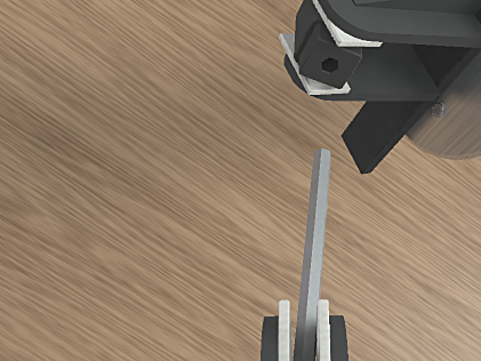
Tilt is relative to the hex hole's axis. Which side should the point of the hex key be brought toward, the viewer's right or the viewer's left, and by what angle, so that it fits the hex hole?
The viewer's left, 3°
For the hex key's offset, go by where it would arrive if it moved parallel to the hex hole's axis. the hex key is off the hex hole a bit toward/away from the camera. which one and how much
toward, 1.4 mm
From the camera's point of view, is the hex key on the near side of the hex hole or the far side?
The near side.
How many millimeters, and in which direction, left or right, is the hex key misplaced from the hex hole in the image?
1.7 mm, left
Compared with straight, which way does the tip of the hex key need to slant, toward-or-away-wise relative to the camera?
Toward the camera
